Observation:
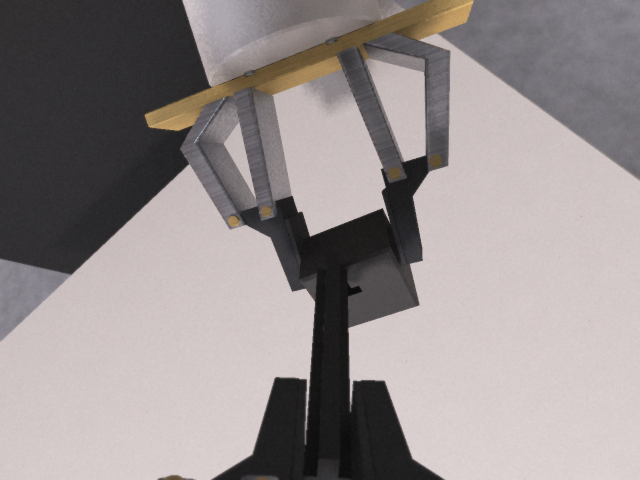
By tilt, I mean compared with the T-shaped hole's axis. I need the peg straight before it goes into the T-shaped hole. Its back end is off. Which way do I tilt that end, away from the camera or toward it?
Away from the camera.
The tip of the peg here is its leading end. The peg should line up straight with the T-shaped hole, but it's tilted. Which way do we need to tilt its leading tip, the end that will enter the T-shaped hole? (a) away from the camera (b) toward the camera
b
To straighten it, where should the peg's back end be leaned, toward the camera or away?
It should be leaned away from the camera.
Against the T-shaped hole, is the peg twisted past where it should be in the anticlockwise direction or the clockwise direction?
clockwise
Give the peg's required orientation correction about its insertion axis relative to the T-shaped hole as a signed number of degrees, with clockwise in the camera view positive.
-28°
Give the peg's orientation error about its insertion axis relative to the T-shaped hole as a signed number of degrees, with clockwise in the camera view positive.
28°
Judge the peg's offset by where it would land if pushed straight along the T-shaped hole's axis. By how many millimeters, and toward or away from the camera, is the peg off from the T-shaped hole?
12.3 mm toward the camera.
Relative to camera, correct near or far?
Far
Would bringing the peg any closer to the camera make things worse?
Yes
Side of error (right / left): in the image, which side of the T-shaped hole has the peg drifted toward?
Left
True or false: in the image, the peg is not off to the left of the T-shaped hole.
False
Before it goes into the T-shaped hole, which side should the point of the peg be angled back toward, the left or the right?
It should be angled back toward the left.
